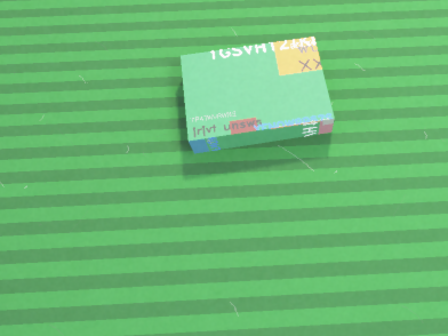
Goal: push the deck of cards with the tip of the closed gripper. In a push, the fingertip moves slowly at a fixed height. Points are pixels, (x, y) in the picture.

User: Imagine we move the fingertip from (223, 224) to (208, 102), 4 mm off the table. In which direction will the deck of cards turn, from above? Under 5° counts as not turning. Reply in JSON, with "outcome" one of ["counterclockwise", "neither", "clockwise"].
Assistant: {"outcome": "clockwise"}
